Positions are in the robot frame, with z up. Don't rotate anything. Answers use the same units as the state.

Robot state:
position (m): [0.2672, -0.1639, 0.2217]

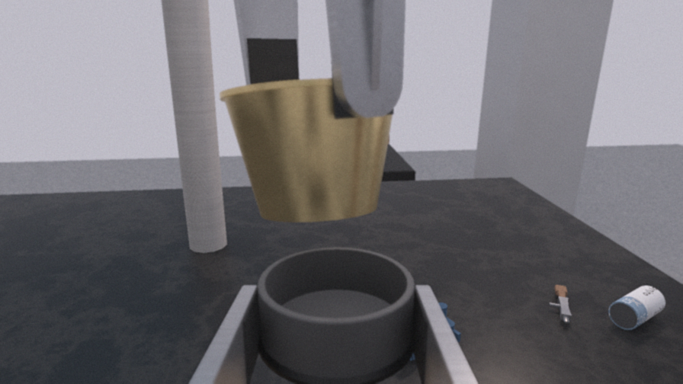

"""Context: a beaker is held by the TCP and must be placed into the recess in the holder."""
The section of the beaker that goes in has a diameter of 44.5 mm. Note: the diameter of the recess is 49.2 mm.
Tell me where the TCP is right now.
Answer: [0.2672, -0.1639, 0.2217]
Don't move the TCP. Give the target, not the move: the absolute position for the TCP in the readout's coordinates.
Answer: [0.2672, -0.1639, 0.2217]
